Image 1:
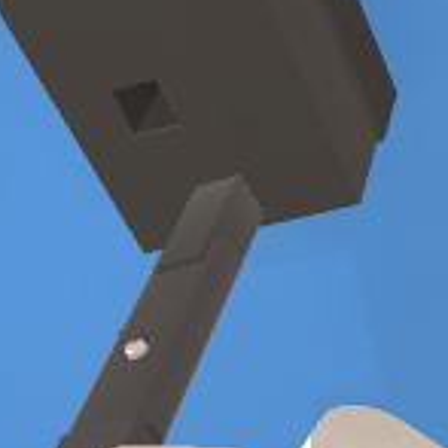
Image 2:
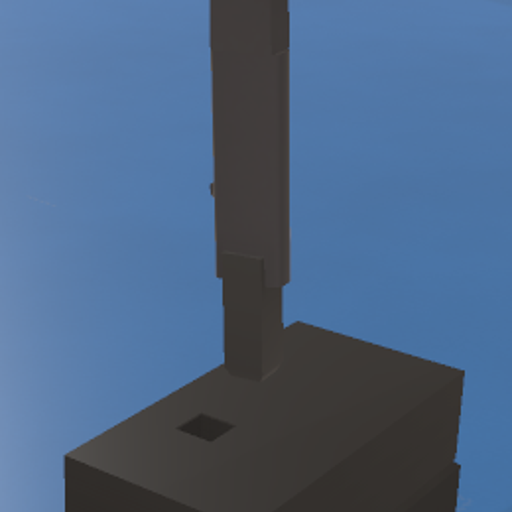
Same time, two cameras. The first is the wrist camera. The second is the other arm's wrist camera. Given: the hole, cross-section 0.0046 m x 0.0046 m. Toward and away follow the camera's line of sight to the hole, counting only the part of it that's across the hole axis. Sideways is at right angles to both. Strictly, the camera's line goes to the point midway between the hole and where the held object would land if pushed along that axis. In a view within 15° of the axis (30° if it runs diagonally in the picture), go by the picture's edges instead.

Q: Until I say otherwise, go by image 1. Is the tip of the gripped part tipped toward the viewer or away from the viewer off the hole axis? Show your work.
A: Tip at (233, 195)
30 mm back along its center line: (126, 417)
If it were straight, that would be at (146, 413)
The difference has a component of 12.3 px away from the viewer
At about 9.79 px/mm, that's 12.3 / 9.79 = 1.3 mm
Its rear end leans asin(1.3 / 30) = 2° that way, so its tip points toward the viewer
So: toward

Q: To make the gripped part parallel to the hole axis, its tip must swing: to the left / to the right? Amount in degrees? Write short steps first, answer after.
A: Tip at (233, 195)
30 mm back along its center line: (126, 417)
If it were straight, that would be at (146, 413)
The difference has a component of 16.8 px to the left
At about 14.44 px/mm, that's 16.8 / 14.44 = 1.2 mm
Its rear end leans asin(1.2 / 30) = 2° that way, so its tip points to the right
So: 2 degrees left

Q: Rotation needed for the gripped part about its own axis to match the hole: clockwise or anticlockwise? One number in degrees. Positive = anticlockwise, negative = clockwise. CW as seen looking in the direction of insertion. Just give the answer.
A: -5

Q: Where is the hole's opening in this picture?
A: (144, 108)

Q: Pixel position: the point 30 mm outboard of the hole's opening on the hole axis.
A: (46, 296)

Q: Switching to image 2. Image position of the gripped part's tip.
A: (254, 373)

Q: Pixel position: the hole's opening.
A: (205, 427)

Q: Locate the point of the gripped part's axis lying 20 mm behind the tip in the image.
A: (251, 182)

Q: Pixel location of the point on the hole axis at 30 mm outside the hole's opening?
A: (212, 166)

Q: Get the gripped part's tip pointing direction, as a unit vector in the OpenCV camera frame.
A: [0.05, 0.93, 0.36]

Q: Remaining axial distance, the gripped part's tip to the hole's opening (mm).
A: 11.2 mm

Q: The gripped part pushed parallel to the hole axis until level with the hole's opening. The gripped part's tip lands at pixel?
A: (250, 470)

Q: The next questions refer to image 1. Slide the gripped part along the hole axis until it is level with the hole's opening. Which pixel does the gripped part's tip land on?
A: (258, 131)

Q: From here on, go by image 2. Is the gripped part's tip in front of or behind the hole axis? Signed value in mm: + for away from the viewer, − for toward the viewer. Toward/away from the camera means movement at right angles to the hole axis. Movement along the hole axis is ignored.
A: -9.2

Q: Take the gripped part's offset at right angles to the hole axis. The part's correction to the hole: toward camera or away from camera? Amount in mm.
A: Away from camera, 9.2 mm.
